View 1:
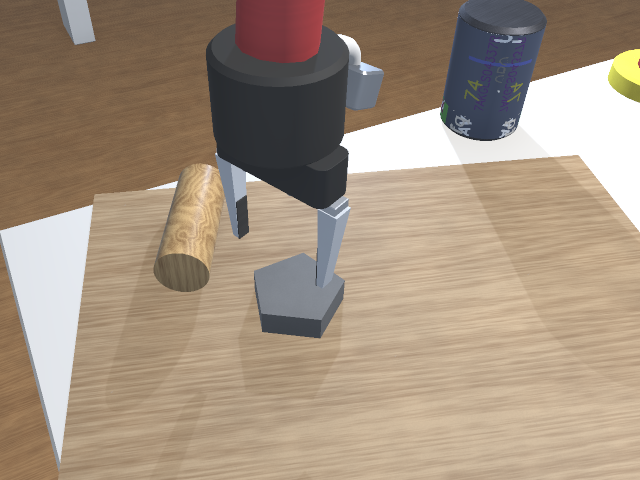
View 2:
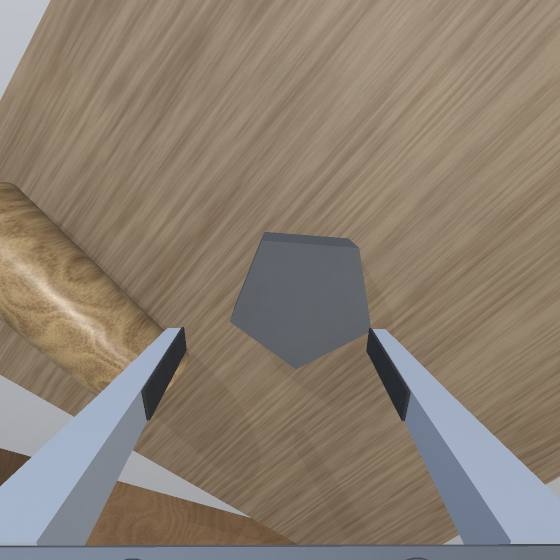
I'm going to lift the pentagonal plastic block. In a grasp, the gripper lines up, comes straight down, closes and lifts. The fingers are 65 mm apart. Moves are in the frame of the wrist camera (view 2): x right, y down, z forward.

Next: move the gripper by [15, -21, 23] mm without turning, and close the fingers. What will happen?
It's held firmly, and lifts cleanly.
